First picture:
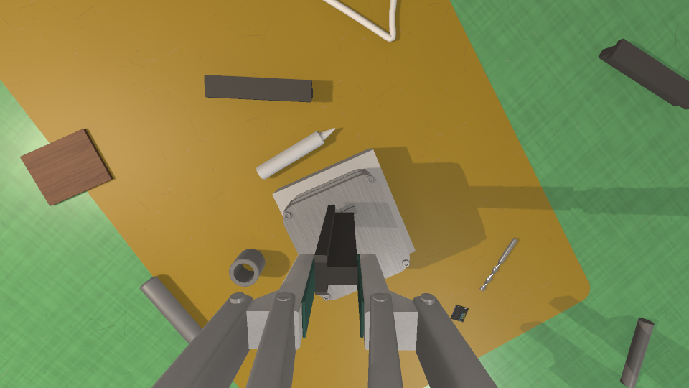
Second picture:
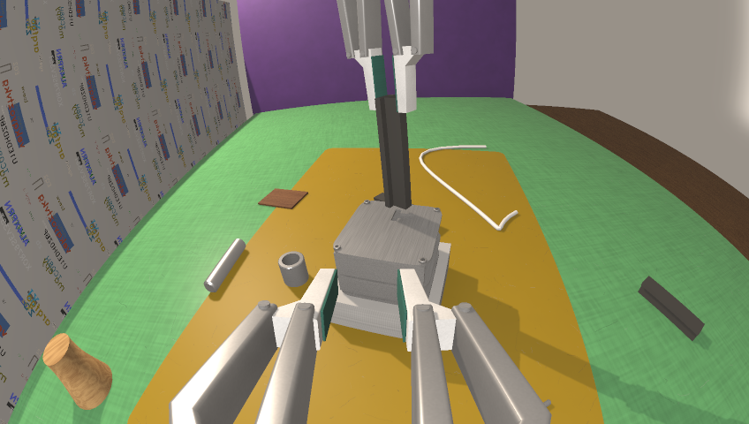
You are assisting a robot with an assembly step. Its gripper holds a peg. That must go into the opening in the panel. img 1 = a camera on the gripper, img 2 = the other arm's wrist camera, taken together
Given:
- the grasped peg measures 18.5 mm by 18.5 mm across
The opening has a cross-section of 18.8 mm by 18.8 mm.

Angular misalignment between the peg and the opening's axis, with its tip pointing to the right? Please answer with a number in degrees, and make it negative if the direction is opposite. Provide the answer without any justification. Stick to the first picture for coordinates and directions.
2
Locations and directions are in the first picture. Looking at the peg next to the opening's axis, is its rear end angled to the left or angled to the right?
left
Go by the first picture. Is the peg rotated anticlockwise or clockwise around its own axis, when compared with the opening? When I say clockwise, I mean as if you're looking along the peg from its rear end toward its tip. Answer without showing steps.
clockwise
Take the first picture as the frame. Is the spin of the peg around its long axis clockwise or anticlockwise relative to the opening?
clockwise
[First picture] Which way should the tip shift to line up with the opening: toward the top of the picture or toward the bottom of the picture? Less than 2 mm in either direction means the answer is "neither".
neither
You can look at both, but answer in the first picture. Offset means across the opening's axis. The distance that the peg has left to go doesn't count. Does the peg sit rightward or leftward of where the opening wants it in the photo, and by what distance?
Leftward, 3 mm
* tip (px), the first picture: (340, 217)
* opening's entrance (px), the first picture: (343, 212)
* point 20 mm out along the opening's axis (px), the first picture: (344, 219)
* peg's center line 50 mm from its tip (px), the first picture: (339, 241)
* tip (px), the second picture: (400, 204)
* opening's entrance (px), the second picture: (403, 215)
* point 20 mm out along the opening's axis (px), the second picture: (403, 196)
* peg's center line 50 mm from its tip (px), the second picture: (396, 150)
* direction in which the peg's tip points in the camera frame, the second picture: [0.10, 0.85, 0.51]
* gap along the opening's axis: 11 mm
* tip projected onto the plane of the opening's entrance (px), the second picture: (400, 215)
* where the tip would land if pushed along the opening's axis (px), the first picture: (340, 214)
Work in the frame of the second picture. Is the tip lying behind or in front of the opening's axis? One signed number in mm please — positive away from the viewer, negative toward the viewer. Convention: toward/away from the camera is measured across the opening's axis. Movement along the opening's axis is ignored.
1
